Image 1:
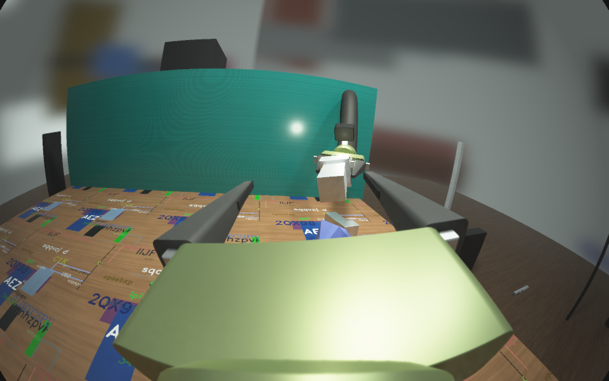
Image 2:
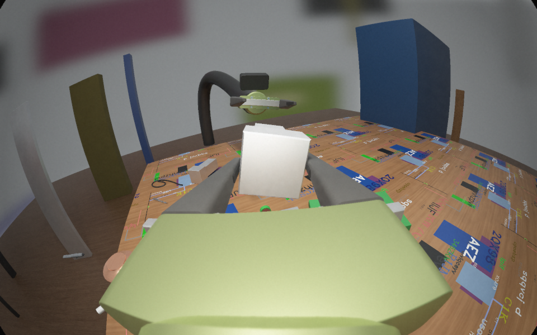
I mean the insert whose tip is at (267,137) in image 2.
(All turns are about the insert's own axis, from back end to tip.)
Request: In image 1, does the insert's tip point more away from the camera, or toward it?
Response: Toward

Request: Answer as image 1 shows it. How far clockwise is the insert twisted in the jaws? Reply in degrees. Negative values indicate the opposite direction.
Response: -12

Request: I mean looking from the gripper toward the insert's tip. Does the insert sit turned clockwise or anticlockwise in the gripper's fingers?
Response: Clockwise
